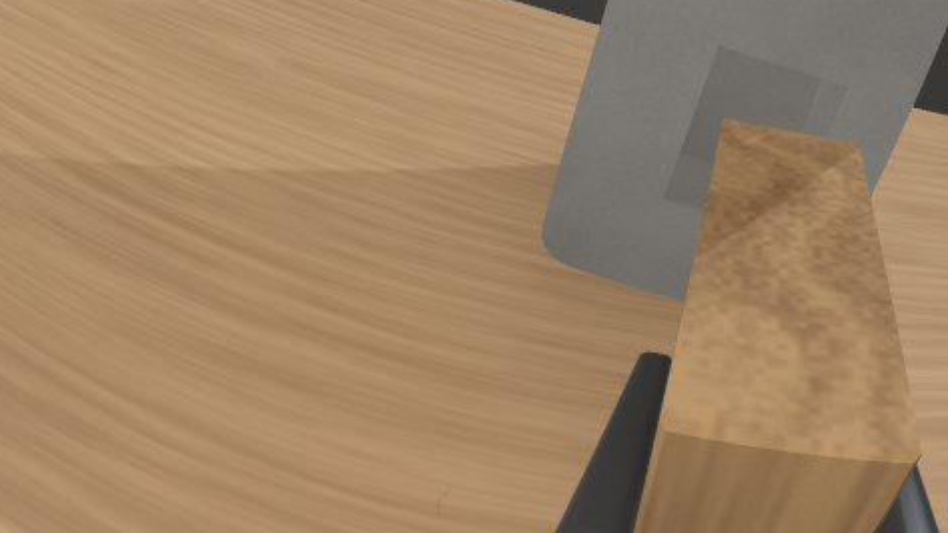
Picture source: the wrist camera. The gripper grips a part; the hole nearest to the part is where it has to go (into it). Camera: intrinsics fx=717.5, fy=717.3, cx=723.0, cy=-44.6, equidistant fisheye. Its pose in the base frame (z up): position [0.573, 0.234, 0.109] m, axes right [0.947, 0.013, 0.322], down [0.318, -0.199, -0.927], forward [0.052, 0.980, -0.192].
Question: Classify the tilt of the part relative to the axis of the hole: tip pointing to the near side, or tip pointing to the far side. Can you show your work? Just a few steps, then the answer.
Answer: If it were straight, the part would be seen about 32° from end-on
It's seen about 30° from end-on
Its rear end leans 32 - 30 = 2° to the near side, so its tip points to the far side
Final answer: far side
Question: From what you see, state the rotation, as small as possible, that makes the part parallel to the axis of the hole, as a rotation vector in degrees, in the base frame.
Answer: [0, 0, 4]
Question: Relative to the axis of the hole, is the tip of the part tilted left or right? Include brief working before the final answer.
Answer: Tip at (771, 209)
50 mm back along its center line: (760, 426)
If it were straight, that would be at (790, 432)
The difference has a component of 28.9 px left
At about 9.03 px/mm, that's 28.9 / 9.03 = 3.2 mm
Its rear end leans asin(3.2 / 50) = 4° that way, so its tip points right
Final answer: right
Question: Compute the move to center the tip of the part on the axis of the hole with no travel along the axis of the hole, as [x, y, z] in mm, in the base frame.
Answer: [-3.3, 0.0, 1.9]
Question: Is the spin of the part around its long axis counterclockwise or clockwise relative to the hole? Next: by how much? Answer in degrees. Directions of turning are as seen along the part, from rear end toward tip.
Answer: counterclockwise, 8 degrees
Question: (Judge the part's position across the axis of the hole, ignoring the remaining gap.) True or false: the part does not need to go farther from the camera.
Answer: True
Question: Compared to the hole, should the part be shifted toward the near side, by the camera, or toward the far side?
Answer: Toward the near side, 3.1 mm.
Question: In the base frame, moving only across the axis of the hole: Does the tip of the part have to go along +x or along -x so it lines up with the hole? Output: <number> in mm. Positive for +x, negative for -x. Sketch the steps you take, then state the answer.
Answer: Move right ≈ -2.2 mm, along [0.92, 0.00, 0.40]
Move to the far side ≈ -3.1 mm, along [0.40, 0.00, -0.92]
x: -2.2 × 0.92 + -3.1 × 0.4 = -3.3 mm
Final answer: -3.3
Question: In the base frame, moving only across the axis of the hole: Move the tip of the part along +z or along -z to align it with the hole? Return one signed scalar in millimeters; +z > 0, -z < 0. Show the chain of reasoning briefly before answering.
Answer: Move right ≈ -2.2 mm, along [0.92, 0.00, 0.40]
Move to the far side ≈ -3.1 mm, along [0.40, 0.00, -0.92]
z: -2.2 × 0.4 + -3.1 × -0.92 = 2.0 mm
Final answer: 2.0
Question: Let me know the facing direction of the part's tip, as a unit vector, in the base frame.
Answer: [0.07, 1.00, 0.00]
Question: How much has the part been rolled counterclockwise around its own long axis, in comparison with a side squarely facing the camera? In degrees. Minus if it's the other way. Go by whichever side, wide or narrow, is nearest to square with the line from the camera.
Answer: -10
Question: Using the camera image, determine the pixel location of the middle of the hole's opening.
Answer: (754, 146)
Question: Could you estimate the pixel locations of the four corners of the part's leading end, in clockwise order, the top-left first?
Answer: (726, 120), (853, 144), (810, 286), (695, 265)
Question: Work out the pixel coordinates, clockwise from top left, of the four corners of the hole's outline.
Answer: (718, 45), (850, 87), (786, 235), (662, 199)
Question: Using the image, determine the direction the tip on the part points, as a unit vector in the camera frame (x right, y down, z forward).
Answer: [0.08, -0.18, 0.98]
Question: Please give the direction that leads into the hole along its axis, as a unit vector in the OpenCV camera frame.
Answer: [0.01, -0.20, 0.98]
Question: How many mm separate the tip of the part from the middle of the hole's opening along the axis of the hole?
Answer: 18.5 mm
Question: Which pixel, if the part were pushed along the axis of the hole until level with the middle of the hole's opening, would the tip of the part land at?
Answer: (766, 159)
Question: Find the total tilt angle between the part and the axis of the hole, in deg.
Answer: 4 degrees
